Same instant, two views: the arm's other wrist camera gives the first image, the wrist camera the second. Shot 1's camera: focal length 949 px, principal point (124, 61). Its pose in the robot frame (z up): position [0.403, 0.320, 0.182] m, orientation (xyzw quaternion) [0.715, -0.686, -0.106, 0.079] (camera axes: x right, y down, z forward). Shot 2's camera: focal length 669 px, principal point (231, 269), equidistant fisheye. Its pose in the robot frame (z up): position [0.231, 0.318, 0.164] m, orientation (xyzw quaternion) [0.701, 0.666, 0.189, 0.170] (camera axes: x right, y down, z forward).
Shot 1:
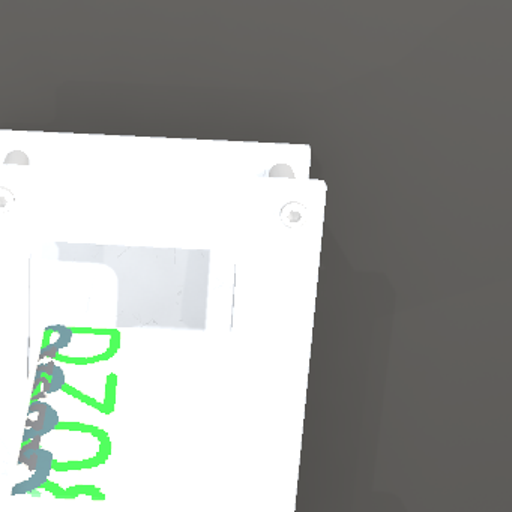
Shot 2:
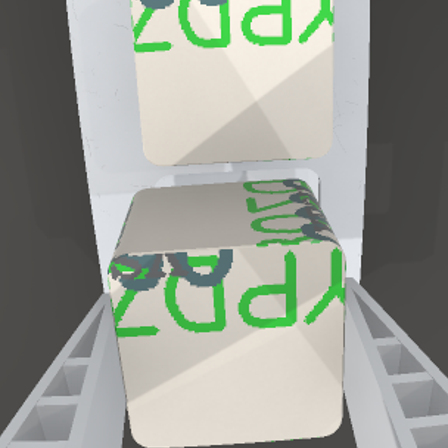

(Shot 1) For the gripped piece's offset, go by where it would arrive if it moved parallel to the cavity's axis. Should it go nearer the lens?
Yes
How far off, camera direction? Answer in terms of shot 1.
4.4 mm too far from the camera.
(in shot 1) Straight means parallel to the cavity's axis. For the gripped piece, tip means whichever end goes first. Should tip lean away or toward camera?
away
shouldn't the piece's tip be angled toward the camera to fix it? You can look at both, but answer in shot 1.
no
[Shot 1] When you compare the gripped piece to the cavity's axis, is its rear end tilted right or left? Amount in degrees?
left, 0.1°
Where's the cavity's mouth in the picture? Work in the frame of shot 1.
(129, 338)
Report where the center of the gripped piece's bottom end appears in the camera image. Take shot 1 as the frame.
(145, 417)
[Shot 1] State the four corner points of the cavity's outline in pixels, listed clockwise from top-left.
(28, 240), (238, 251), (224, 432), (26, 420)
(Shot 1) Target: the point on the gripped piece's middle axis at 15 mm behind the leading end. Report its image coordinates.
(142, 485)
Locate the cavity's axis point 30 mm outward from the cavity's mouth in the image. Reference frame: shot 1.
(121, 440)
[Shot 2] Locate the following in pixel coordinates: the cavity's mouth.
(239, 247)
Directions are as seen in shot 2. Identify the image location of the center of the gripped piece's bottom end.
(226, 267)
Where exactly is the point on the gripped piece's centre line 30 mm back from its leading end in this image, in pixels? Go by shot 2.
(230, 336)
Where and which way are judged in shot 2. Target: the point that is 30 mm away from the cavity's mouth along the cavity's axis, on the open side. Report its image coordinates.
(247, 316)
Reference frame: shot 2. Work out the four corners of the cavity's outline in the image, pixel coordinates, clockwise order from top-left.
(152, 176), (321, 167), (317, 310), (166, 318)
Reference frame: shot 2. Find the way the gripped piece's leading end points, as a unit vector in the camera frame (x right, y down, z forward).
[-0.04, -0.39, 0.92]
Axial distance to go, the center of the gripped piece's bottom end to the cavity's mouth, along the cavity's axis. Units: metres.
0.0177 m
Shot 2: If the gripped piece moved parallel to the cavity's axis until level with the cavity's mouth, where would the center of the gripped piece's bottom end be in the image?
(223, 231)
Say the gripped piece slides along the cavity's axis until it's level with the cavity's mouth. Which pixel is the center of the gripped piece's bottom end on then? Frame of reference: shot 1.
(147, 360)
